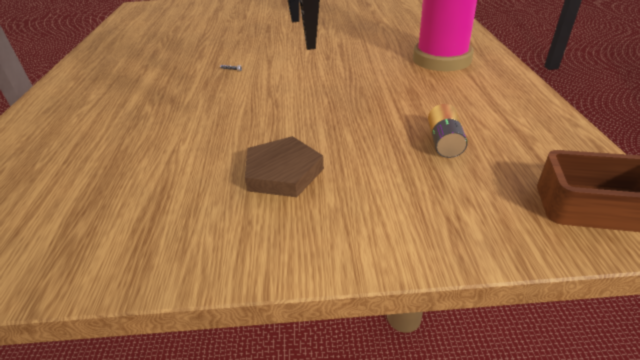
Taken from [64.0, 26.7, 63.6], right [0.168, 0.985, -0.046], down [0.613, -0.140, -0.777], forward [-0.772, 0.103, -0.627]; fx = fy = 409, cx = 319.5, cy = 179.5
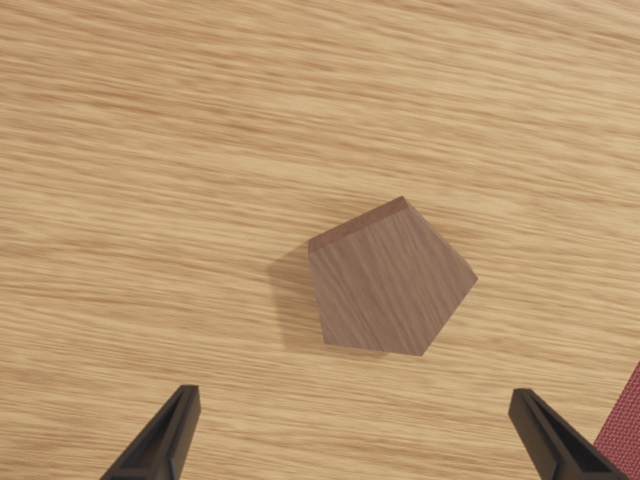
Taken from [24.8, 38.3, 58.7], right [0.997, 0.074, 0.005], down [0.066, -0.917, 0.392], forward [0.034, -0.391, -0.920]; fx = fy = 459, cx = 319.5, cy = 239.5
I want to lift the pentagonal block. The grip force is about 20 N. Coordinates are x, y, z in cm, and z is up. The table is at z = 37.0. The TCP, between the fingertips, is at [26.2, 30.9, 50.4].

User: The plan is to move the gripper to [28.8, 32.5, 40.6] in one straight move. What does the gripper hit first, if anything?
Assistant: Nothing

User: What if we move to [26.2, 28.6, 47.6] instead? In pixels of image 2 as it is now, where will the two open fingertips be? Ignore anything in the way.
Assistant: [224, 391] and [456, 394]

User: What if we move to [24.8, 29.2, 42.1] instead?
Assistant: [216, 285] and [389, 288]
